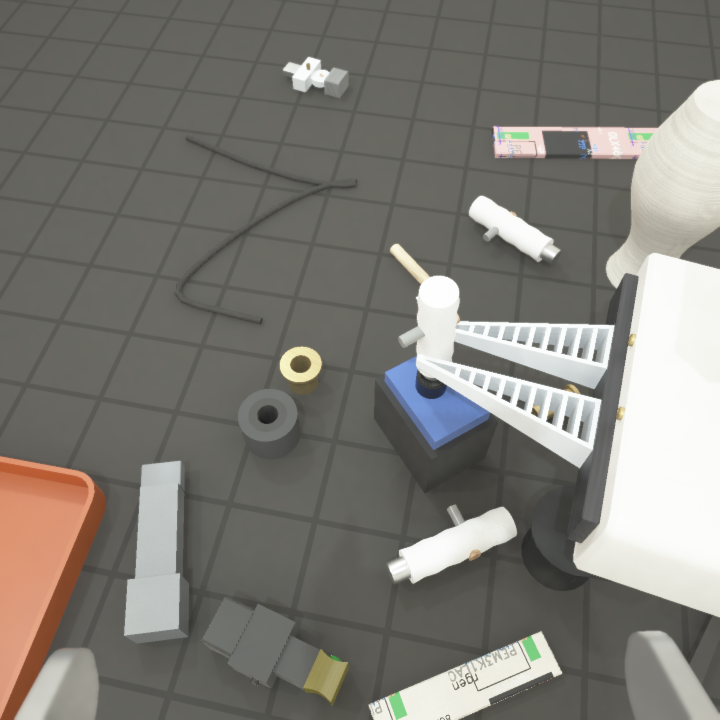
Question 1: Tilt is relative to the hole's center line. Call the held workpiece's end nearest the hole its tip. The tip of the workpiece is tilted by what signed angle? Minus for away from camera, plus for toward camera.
-3°

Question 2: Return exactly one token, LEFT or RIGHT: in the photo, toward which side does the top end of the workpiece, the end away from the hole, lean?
LEFT

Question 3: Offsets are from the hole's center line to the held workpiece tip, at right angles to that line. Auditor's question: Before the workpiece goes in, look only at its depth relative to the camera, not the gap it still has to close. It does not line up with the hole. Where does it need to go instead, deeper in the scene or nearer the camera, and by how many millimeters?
Nearer the camera, 1 mm

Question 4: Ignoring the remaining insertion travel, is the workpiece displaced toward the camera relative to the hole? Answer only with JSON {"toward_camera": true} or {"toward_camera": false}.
{"toward_camera": false}

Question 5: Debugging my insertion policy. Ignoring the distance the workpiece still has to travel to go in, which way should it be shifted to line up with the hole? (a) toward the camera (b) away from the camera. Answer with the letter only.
a
